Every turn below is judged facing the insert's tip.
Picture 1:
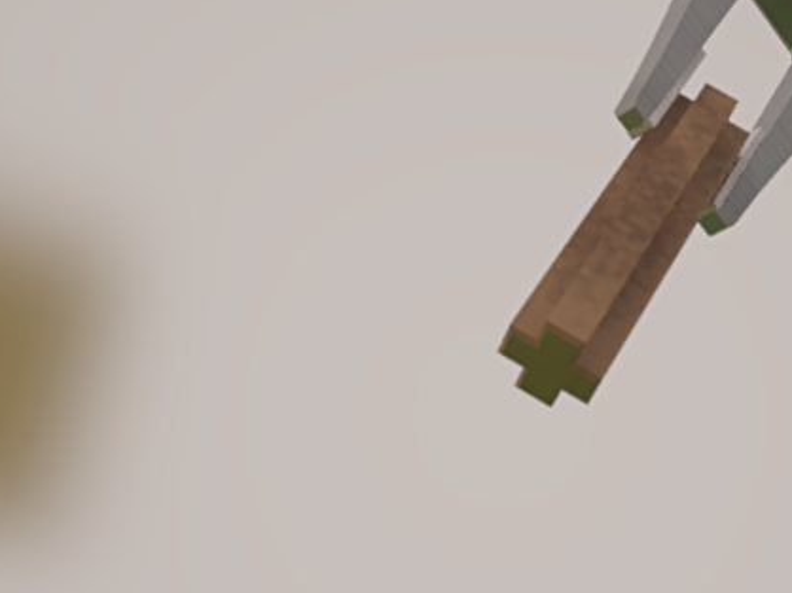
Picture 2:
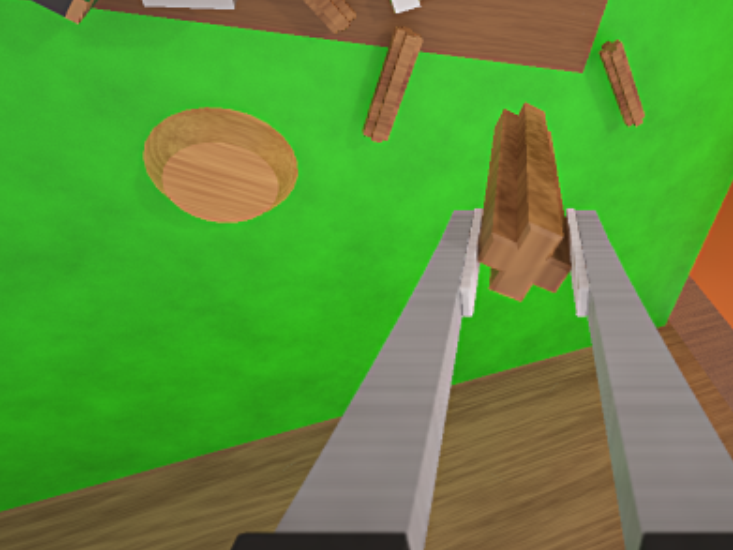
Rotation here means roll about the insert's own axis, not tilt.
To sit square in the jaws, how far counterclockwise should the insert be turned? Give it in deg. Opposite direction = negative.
-27
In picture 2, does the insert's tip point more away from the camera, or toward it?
away
